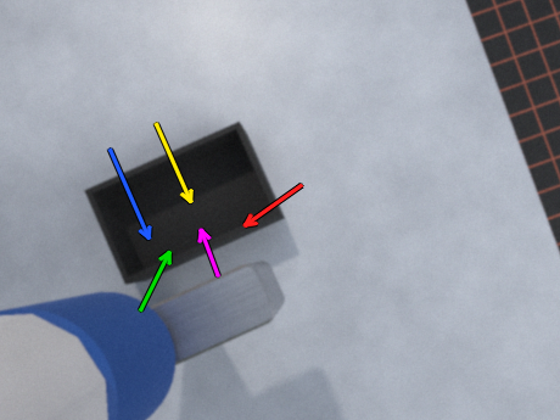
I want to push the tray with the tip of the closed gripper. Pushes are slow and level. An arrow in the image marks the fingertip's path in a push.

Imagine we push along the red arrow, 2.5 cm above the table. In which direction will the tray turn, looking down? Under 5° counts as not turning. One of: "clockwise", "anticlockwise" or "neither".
clockwise
